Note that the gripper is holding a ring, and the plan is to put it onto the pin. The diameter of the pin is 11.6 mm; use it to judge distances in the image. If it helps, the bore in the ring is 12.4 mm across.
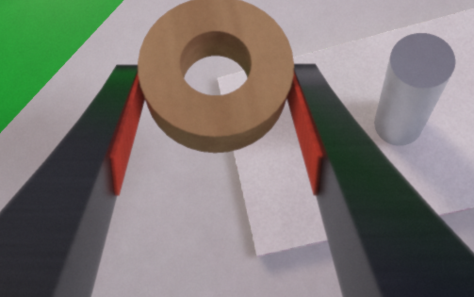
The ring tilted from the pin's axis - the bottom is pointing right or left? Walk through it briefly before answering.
Bottom at (215, 85)
10 mm back along its center line: (215, 61)
If it were straight, that would be at (204, 62)
The difference has a component of 10.9 px right
At about 5.7 px/mm, that's 10.9 / 5.7 = 1.9 mm
Its top leans asin(1.9 / 10) = 11° that way, so its bottom points left
Answer: left
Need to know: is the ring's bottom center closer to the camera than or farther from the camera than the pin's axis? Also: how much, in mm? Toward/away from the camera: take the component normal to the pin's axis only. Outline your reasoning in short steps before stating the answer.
Bottom at (215, 85), pin at (422, 59)
Gap along the axis ≈ 6.3 mm
Pushed straight on, it lands at (221, 97)
Its miss has a component of 29.4 px closer to the camera
Scale that way ≈ 4.7 px/mm
Offset = 29.4 / 4.7 = 6.3 mm
Answer: 6.3 mm closer
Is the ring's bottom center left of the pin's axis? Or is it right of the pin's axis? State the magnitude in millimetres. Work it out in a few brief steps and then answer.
Bottom at (215, 85), pin at (422, 59)
Gap along the axis ≈ 6.3 mm
Pushed straight on, it lands at (221, 97)
Its miss has a component of 201.5 px left
Scale that way ≈ 5.26 px/mm
Offset = 201.5 / 5.26 = 38.3 mm
Answer: 38.3 mm left
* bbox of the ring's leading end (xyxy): [144, 23, 286, 153]
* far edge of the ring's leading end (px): (218, 23)
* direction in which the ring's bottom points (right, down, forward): [0.02, 0.39, 0.92]
